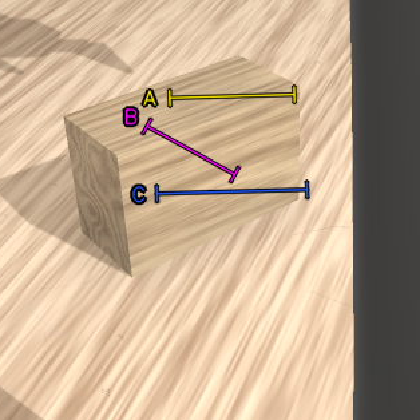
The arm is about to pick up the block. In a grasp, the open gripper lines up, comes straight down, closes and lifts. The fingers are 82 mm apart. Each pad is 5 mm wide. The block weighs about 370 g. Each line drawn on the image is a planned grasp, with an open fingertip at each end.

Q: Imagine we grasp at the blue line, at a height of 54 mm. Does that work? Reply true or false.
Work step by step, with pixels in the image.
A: Open fingertips: [156, 193] and [307, 189]
Way in: a finger hits the block at [139, 147].
Answer: false
